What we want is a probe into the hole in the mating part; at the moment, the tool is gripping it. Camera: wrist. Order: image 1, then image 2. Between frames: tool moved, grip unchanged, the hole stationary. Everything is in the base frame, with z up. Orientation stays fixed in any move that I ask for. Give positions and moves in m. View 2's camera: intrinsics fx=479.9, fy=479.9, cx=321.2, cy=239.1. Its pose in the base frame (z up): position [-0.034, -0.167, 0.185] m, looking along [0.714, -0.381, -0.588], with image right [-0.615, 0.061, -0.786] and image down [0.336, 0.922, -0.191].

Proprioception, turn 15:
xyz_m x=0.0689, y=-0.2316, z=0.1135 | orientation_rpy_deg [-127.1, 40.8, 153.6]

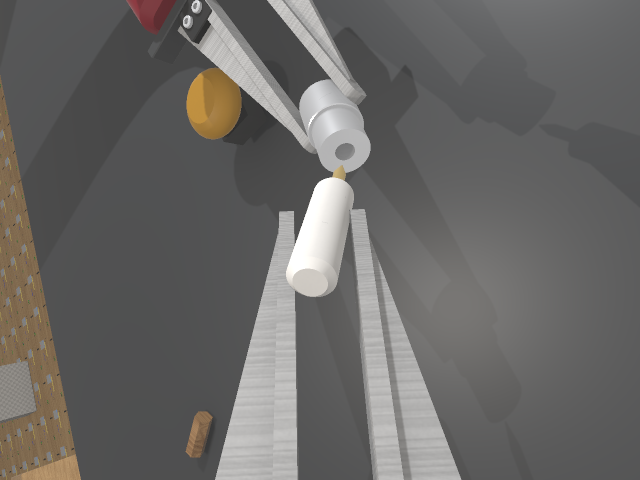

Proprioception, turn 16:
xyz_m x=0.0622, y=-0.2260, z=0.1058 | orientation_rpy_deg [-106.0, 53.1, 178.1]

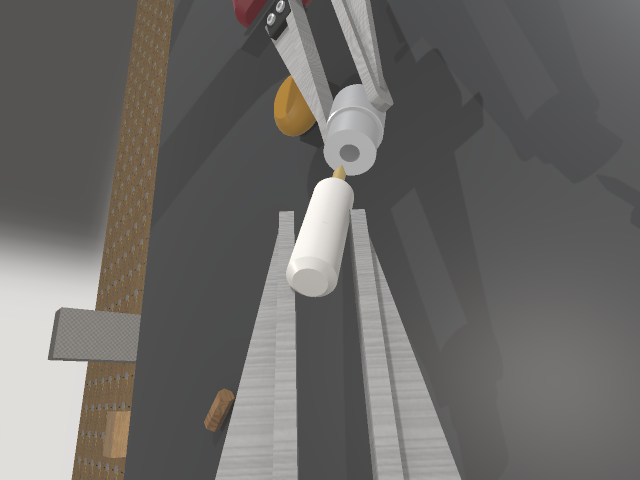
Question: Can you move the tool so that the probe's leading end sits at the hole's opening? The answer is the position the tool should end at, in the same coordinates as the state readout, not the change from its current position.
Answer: x=0.0599, y=-0.2305, z=0.1037
